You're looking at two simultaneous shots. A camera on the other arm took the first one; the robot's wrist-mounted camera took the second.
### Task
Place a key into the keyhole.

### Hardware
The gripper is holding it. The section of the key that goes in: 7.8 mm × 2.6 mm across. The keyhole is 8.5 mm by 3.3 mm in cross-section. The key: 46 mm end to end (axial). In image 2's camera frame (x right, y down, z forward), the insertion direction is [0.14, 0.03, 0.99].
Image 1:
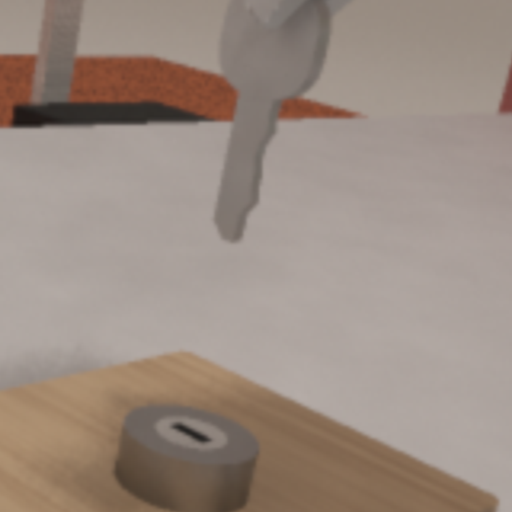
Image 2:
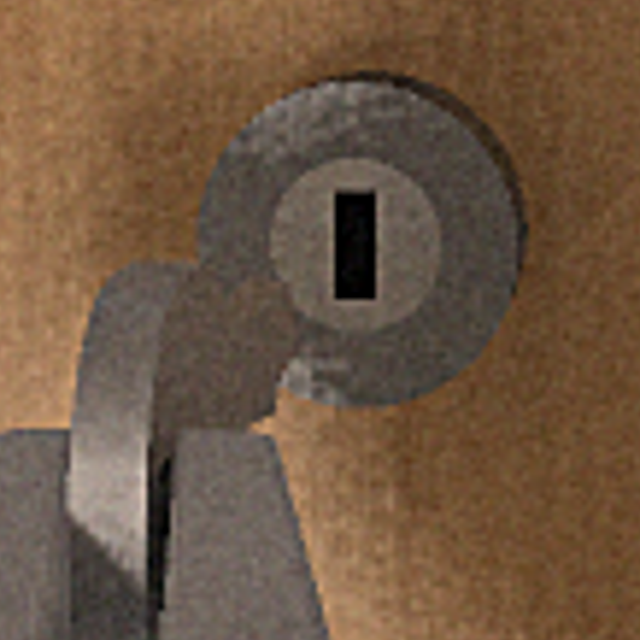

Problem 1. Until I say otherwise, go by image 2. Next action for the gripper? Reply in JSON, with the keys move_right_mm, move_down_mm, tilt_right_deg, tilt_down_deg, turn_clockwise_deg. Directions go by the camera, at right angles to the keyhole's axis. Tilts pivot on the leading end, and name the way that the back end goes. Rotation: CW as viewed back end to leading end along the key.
{"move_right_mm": 0.0, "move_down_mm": 0.1, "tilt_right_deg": 0, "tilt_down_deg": 0, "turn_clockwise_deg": 0}
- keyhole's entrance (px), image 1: [191, 433]
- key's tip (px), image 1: [231, 240]
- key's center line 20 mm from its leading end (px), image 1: [253, 133]
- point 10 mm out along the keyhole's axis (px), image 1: [200, 385]
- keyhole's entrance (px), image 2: [355, 244]
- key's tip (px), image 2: [275, 334]
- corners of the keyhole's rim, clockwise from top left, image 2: [335, 190], [376, 191], [375, 299], [334, 297]
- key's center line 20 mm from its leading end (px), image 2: [217, 399]
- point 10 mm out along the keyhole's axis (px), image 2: [338, 264]
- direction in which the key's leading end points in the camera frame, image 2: [0.14, 0.03, 0.99]
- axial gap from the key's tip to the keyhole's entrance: 39 mm
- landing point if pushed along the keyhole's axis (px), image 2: [356, 244]
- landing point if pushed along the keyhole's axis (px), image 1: [190, 432]
